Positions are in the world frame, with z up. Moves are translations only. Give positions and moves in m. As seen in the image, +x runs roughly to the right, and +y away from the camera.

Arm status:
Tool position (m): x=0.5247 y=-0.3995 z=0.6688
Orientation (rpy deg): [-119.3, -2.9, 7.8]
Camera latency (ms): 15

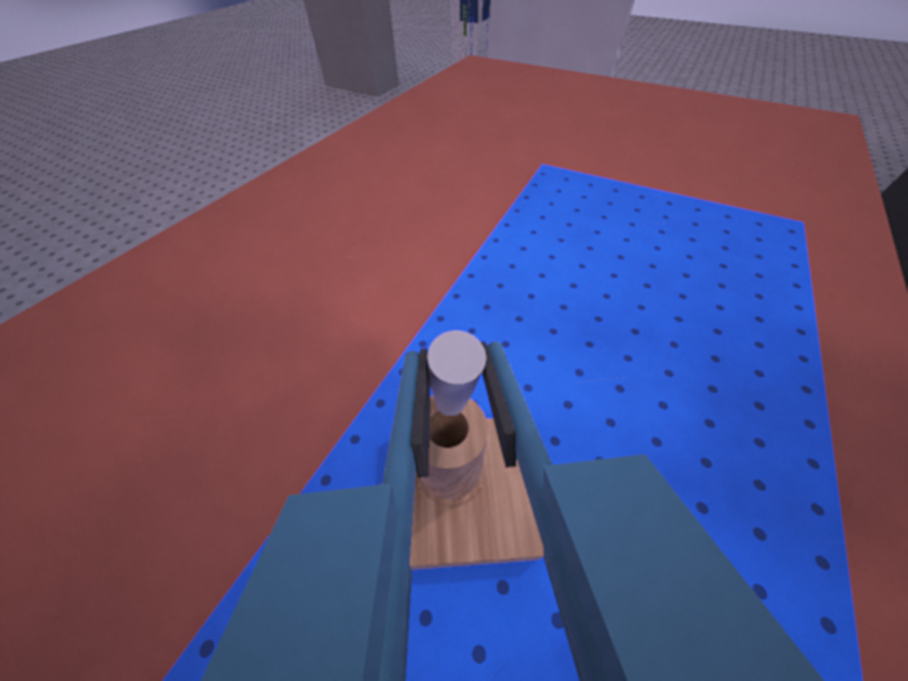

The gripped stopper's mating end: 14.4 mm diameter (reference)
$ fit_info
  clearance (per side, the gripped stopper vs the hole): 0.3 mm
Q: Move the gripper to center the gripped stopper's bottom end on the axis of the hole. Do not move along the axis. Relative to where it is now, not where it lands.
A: x=-0.0005 y=-0.0096 z=0.0000
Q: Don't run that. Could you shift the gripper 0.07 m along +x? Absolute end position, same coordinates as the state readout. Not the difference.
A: x=0.5947 y=-0.3995 z=0.6688
